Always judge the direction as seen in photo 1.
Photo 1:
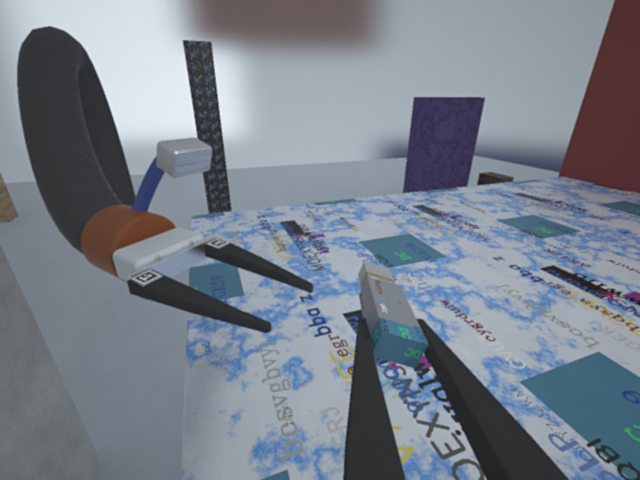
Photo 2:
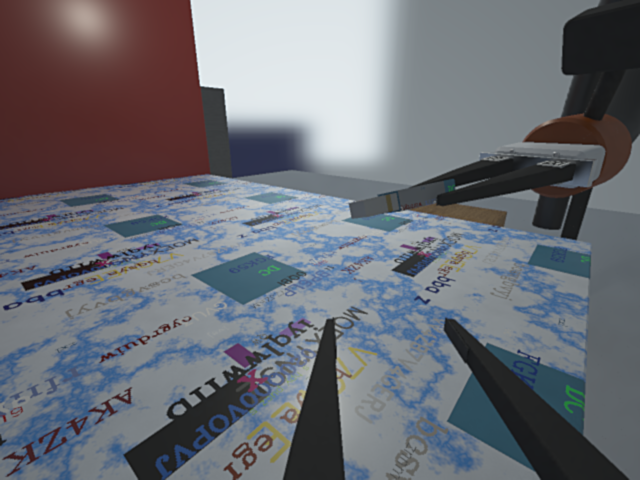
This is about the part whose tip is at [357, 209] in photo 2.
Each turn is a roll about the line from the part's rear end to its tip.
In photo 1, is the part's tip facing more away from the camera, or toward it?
Away
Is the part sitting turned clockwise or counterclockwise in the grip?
Clockwise
